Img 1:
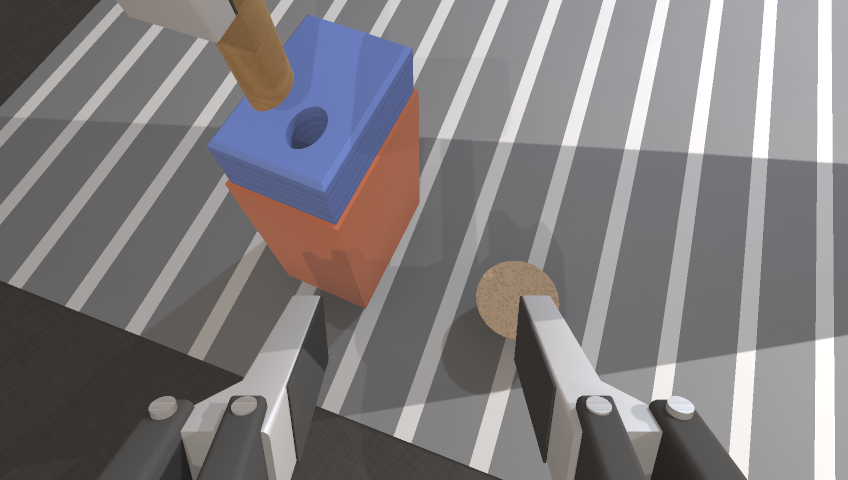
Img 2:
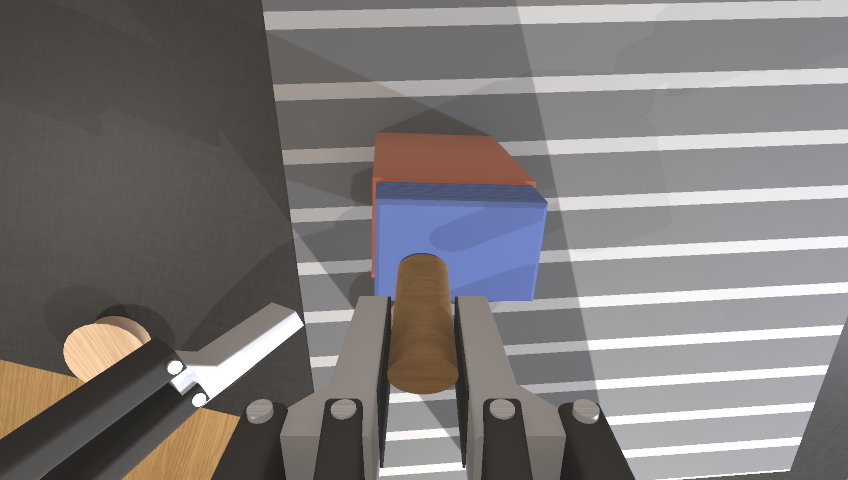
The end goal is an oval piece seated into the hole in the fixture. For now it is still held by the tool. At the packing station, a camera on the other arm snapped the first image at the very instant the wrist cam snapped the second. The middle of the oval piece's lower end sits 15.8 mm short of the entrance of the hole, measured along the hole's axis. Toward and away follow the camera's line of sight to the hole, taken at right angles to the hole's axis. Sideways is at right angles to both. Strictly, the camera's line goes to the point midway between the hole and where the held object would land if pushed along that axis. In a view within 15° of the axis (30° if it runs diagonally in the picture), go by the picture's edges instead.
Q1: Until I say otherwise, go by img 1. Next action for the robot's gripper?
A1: Tilt the oval piece's back end 2.9 deg right and 2.9 deg away from the camera, pivoting on its leading end. Roll it 2.7 deg clockwise, as seen from its back end. Move the oval piece 5.6 mm right and 4.3 mm toward the camera. Then guide it straight in.
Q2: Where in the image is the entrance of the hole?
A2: (306, 127)
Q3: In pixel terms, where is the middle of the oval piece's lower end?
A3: (271, 87)
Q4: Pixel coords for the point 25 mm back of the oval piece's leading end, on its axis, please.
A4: (238, 17)
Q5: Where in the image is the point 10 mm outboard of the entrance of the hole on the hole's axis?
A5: (299, 105)
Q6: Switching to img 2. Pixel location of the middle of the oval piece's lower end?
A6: (422, 269)
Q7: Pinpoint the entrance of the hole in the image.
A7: (421, 266)
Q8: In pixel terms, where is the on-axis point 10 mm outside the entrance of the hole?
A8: (423, 279)
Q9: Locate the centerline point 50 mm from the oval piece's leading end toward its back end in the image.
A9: (422, 360)
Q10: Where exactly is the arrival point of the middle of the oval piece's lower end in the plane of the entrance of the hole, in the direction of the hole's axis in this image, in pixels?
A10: (419, 249)
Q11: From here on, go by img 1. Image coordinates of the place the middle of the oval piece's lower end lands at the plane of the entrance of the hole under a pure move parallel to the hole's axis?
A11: (285, 122)
